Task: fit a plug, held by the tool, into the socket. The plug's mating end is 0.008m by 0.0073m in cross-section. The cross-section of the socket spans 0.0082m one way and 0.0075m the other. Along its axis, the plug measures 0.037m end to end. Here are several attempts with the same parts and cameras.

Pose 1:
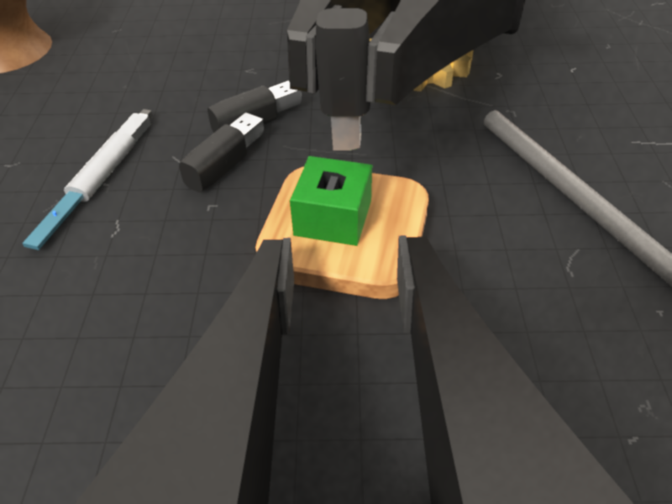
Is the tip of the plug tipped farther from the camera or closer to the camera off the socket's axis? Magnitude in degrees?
2 degrees farther

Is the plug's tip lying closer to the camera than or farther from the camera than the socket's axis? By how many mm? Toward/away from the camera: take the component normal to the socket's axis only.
1.9 mm closer

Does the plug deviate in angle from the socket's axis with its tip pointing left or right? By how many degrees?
2 degrees right

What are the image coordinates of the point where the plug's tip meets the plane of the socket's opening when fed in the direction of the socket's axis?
(347, 184)

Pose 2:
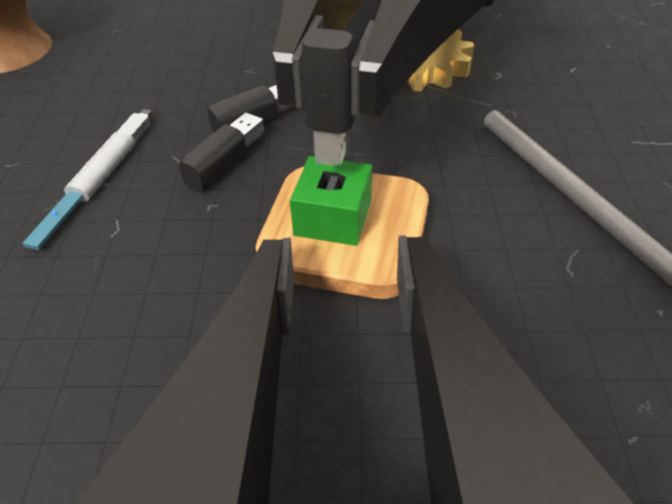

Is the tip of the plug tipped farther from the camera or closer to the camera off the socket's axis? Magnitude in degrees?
0 degrees

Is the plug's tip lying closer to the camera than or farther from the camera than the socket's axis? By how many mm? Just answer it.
0.0 mm

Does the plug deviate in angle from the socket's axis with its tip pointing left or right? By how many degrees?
0 degrees

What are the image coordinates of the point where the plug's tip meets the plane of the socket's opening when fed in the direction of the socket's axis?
(332, 181)

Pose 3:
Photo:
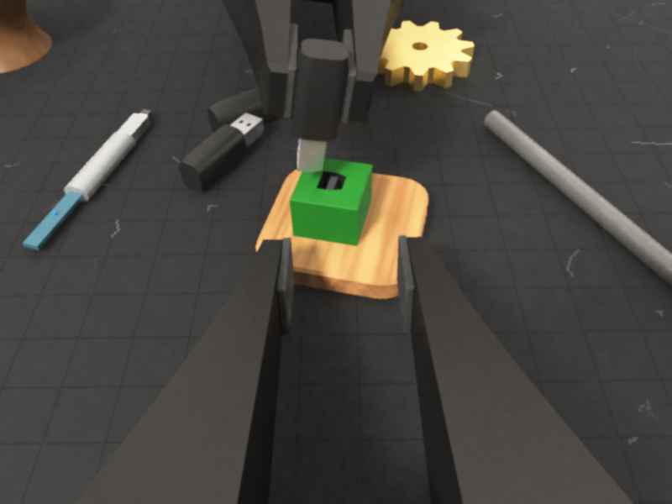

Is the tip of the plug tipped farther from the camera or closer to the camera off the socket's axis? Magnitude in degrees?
1 degree farther

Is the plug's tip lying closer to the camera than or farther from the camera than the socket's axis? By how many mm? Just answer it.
0.4 mm farther

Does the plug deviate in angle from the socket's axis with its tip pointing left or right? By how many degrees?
9 degrees left

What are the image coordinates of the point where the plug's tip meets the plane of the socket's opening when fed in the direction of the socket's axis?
(310, 181)

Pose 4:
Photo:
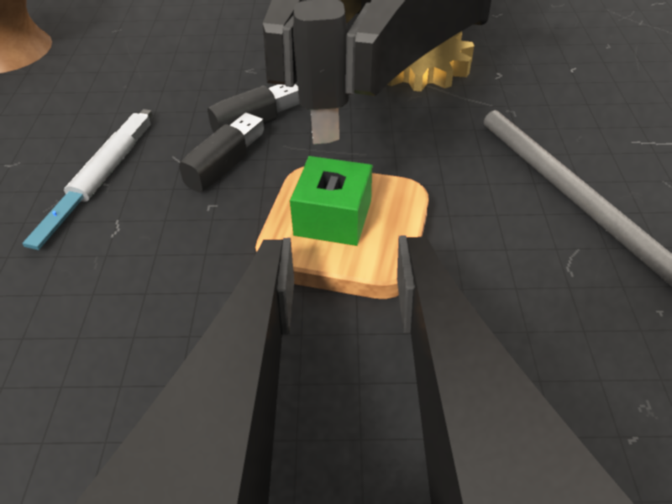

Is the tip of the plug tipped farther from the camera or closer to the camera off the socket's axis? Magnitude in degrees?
3 degrees farther

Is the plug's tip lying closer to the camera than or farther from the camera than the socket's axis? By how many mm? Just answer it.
0.8 mm closer

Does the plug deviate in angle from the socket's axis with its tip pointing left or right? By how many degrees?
0 degrees

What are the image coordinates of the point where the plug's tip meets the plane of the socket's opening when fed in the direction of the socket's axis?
(327, 183)

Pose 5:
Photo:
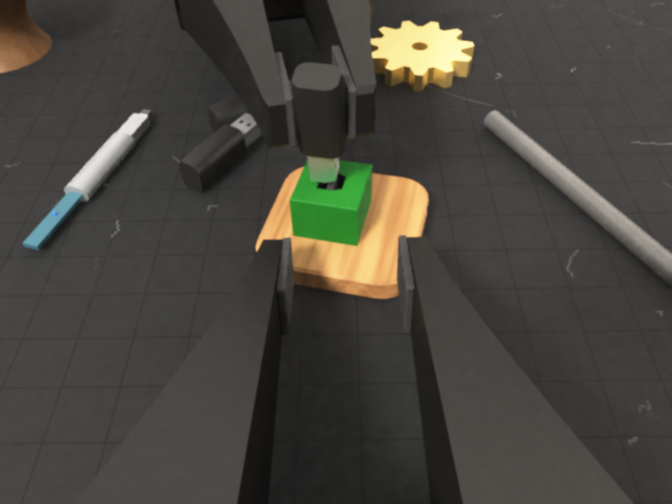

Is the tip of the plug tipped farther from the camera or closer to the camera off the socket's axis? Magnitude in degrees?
11 degrees farther

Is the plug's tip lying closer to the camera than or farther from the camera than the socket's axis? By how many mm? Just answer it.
0.2 mm closer

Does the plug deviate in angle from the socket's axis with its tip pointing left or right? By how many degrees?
2 degrees right

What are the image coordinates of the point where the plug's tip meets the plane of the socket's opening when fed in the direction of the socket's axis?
(325, 181)

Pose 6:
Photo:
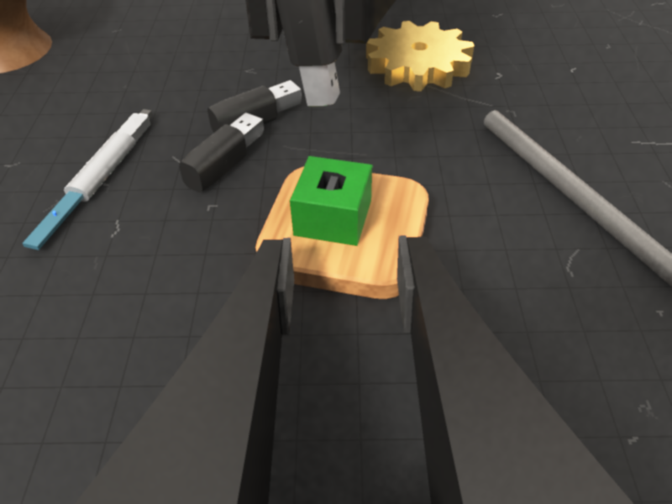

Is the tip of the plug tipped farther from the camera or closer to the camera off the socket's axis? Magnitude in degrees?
6 degrees closer

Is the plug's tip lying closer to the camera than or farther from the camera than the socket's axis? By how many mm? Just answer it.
3.7 mm farther

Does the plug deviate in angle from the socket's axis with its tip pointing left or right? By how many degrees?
8 degrees right

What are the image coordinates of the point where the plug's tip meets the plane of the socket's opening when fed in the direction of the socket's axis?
(327, 173)

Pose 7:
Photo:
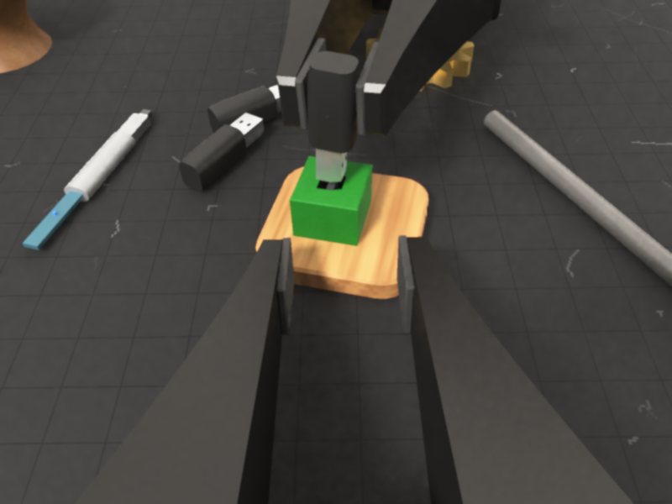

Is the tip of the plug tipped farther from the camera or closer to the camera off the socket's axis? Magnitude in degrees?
1 degree farther

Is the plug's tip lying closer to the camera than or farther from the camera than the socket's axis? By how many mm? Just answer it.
0.0 mm

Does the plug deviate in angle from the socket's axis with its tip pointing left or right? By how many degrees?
2 degrees left

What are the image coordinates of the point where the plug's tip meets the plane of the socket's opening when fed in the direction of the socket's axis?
(331, 181)
